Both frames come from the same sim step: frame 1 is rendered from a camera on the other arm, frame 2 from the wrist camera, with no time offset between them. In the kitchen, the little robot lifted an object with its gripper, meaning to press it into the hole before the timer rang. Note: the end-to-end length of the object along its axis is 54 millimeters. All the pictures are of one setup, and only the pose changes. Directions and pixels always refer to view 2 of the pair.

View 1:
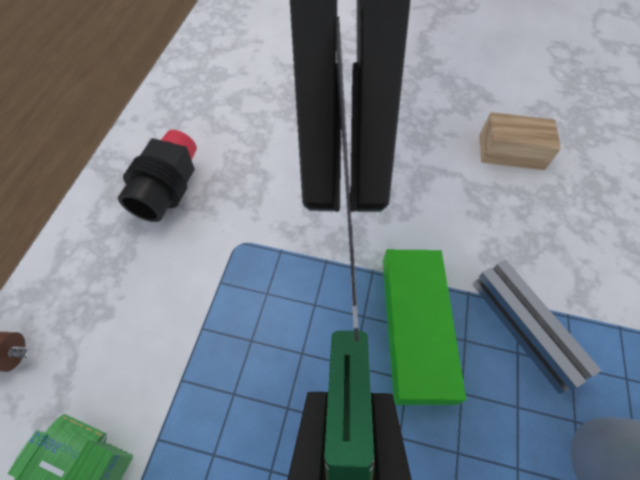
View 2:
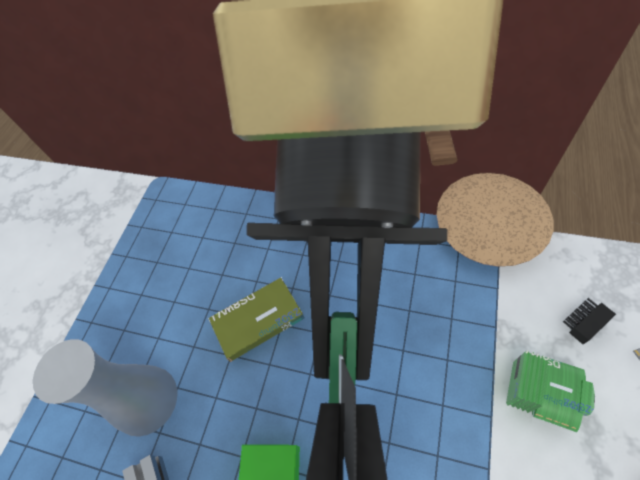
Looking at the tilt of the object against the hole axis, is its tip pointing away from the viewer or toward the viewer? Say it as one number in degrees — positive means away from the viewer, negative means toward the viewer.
6

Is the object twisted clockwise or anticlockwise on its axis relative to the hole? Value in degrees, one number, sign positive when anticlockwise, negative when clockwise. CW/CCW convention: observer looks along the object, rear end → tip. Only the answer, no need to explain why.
2

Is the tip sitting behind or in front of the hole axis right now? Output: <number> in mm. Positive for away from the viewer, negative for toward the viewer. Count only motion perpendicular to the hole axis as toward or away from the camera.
1.8

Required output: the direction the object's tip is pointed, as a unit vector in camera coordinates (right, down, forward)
[-0.01, 0.13, 0.99]

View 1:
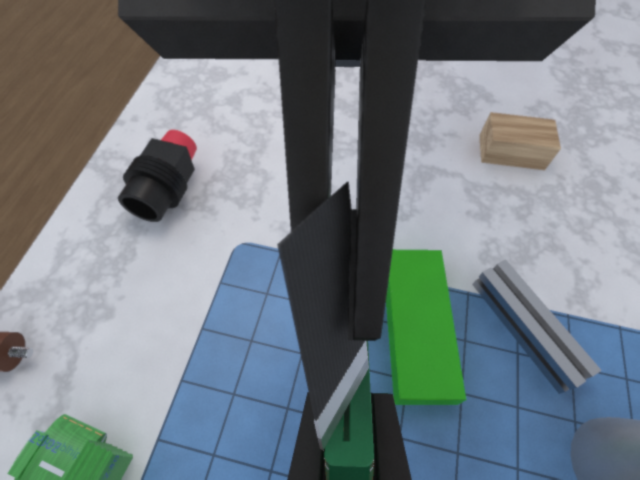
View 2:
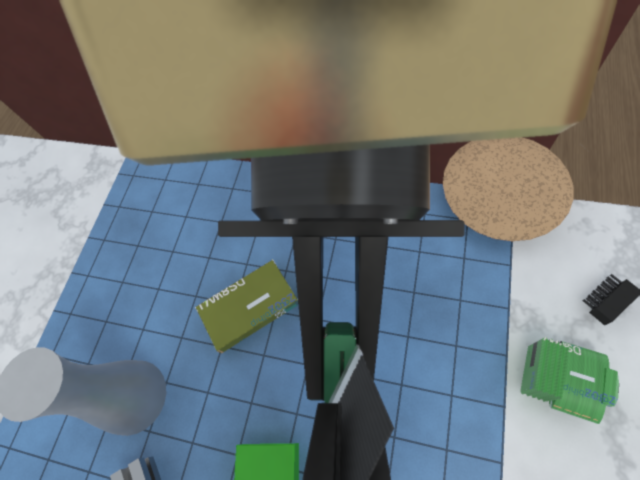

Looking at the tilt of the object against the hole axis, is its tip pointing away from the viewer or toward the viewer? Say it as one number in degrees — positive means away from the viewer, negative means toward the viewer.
0

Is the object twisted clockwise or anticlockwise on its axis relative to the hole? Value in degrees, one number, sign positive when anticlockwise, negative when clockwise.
-25

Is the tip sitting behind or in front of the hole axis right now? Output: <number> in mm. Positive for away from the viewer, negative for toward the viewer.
-4.0

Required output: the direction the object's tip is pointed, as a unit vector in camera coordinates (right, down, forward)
[-0.05, -0.09, 0.99]

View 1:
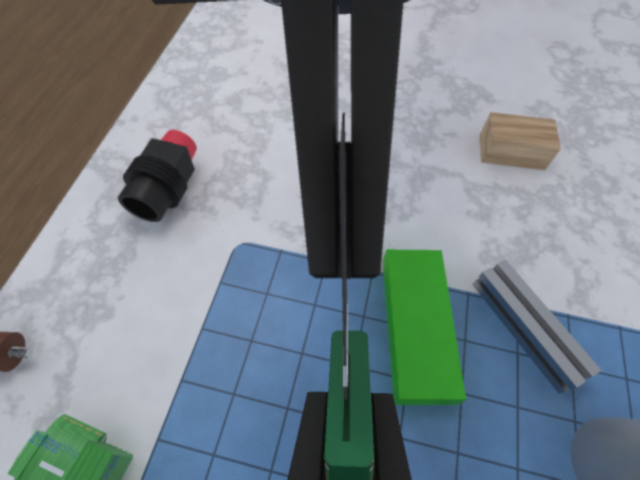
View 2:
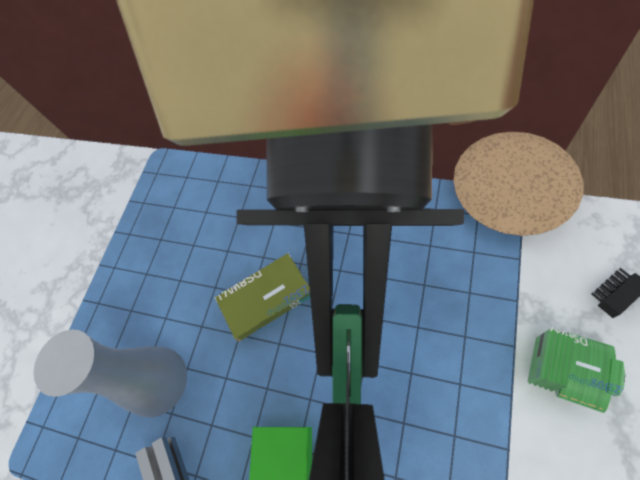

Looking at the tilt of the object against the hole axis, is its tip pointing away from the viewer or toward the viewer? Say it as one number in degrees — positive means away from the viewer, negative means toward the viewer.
0

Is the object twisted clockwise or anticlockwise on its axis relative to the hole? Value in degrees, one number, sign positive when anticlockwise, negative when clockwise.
0

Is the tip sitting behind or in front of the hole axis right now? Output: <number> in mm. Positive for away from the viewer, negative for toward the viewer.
0.0

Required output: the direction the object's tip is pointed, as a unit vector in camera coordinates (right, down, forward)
[0.08, -0.08, 0.99]

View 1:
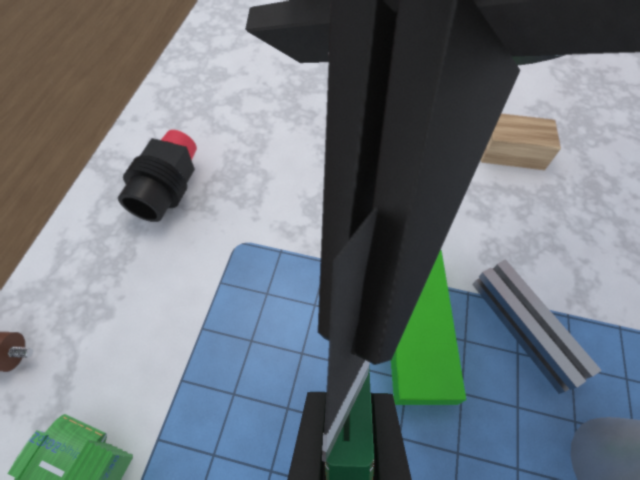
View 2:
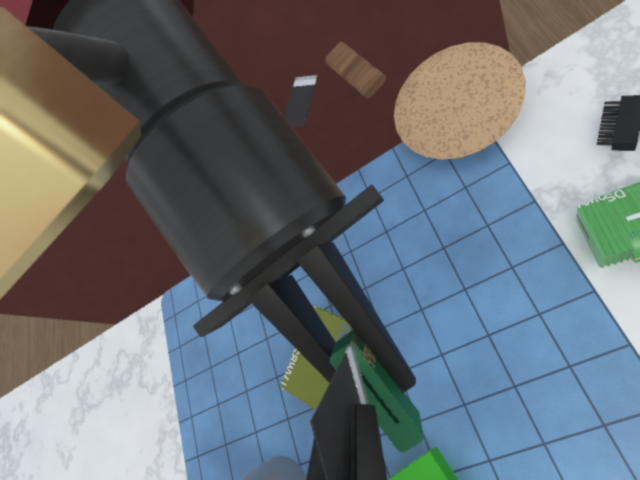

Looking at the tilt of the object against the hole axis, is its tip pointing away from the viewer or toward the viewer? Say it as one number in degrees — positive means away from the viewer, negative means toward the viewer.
-1

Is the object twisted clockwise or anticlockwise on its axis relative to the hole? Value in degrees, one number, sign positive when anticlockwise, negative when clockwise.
-22

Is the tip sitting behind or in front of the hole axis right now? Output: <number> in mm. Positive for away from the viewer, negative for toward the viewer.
-5.1

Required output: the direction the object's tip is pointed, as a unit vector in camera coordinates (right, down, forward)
[0.24, -0.09, 0.97]

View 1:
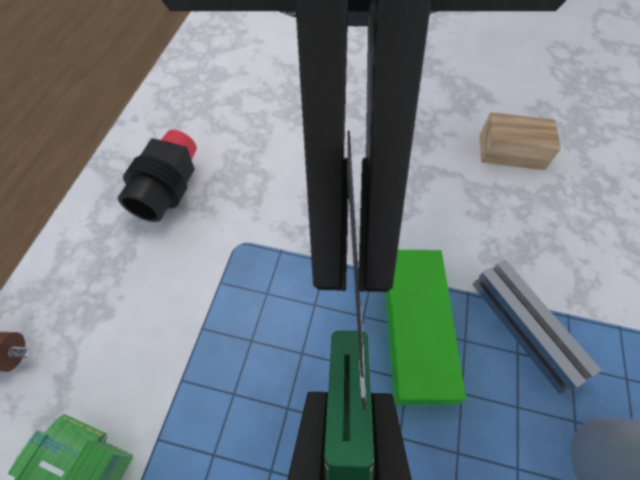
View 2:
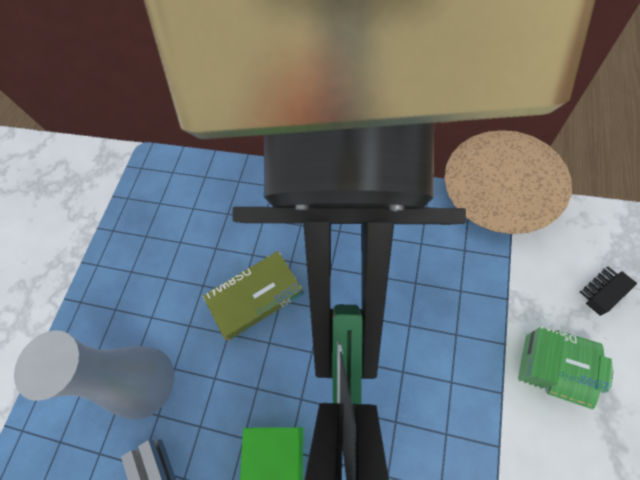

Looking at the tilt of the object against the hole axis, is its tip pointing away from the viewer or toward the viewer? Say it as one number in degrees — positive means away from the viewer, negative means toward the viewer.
-1

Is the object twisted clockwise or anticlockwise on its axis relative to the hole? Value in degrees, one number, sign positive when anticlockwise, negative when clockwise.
0

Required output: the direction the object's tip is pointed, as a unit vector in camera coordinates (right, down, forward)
[-0.02, -0.10, 0.99]

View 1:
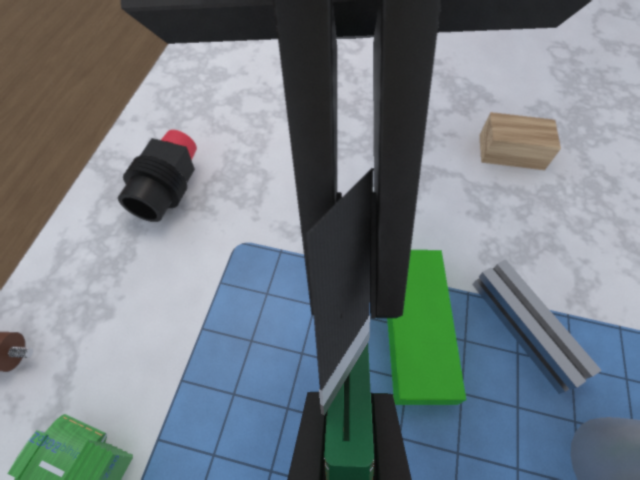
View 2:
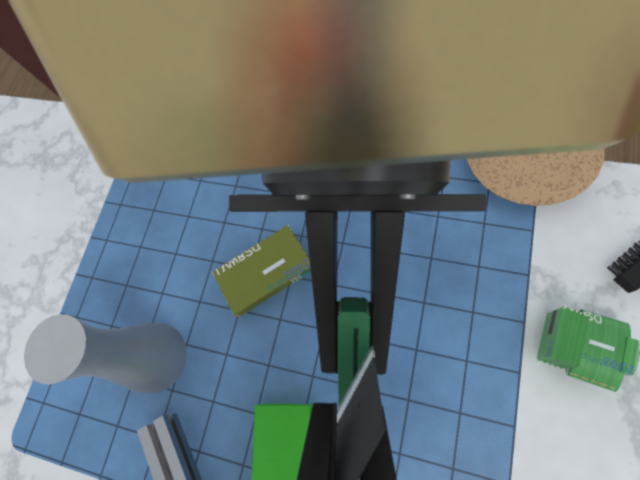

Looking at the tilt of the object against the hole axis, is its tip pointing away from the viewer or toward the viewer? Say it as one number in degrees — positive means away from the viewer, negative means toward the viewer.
6

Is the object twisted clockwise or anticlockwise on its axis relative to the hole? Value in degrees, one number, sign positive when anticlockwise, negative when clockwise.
-27

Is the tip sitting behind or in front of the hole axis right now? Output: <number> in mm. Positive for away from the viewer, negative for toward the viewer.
4.3

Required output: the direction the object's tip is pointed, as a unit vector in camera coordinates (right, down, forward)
[0.08, -0.08, 0.99]
